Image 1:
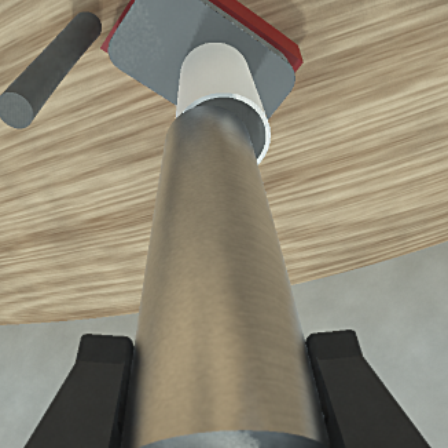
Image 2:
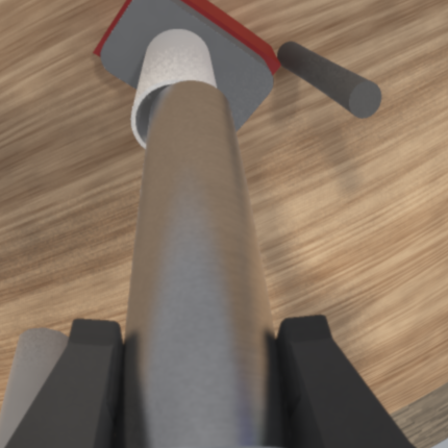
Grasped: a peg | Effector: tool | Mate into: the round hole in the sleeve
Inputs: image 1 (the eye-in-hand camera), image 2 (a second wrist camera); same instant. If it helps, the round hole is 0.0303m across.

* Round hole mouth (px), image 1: (222, 138)
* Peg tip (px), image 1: (207, 146)
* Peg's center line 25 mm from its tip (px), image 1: (209, 181)
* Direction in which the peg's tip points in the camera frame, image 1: [0.00, -0.35, 0.94]
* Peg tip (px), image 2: (190, 117)
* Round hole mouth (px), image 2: (176, 122)
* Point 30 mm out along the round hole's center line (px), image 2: (176, 169)
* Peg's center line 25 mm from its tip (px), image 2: (192, 158)
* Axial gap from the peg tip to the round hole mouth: 1.0 mm
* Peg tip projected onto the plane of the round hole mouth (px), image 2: (190, 116)
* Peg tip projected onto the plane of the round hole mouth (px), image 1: (207, 144)

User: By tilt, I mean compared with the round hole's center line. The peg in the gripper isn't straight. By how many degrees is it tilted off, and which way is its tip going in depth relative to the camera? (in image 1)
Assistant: 3°, tip away from the camera

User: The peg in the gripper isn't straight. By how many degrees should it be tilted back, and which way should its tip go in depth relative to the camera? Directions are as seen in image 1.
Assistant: 3°, tip toward the camera

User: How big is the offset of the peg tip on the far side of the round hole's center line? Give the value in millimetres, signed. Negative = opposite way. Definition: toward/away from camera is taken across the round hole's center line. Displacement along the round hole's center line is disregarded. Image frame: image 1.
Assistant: 1.9

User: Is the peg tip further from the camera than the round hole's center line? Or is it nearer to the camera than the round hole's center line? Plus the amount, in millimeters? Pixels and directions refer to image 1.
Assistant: 1.9 mm further
